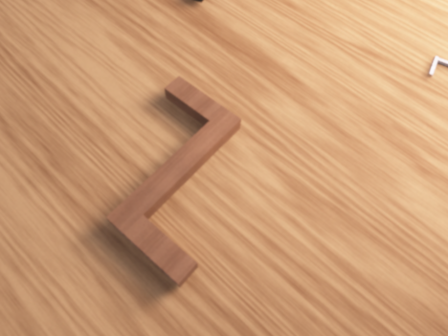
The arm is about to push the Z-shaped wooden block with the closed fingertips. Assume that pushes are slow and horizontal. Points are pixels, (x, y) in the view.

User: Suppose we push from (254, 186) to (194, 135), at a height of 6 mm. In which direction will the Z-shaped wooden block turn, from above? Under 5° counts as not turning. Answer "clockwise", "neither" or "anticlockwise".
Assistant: anticlockwise
